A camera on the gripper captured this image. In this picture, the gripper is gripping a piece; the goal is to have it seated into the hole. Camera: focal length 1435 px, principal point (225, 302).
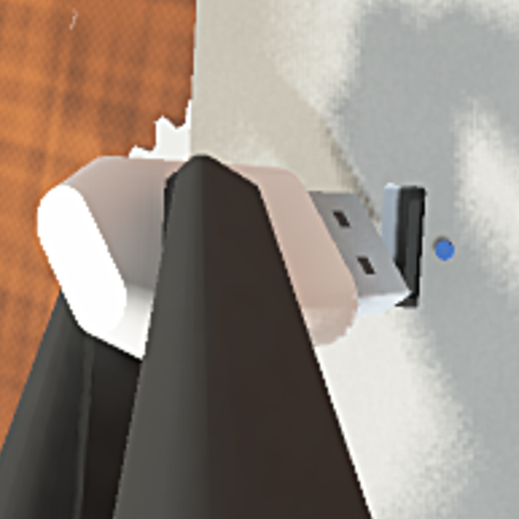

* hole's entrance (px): (400, 246)
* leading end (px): (368, 254)
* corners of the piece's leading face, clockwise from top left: (326, 216), (357, 191), (412, 293), (379, 316)
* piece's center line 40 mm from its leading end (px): (98, 259)
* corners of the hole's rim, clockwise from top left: (383, 184), (426, 186), (418, 309), (376, 304)
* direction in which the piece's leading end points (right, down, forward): [0.61, -0.04, 0.79]
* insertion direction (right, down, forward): [0.63, -0.04, 0.78]
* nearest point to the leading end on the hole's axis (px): (368, 247)
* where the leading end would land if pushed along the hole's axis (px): (400, 253)
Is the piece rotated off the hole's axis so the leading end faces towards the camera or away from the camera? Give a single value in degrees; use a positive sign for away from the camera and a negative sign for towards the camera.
1
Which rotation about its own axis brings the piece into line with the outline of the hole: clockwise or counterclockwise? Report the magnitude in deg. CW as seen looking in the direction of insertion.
clockwise, 37 deg
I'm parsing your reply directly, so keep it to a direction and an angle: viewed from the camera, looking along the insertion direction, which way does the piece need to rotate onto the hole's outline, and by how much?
clockwise 37°
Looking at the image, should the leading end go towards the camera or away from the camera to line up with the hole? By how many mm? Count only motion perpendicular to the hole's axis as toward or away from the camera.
towards, 0.1 mm
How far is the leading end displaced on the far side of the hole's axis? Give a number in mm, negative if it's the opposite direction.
0.1
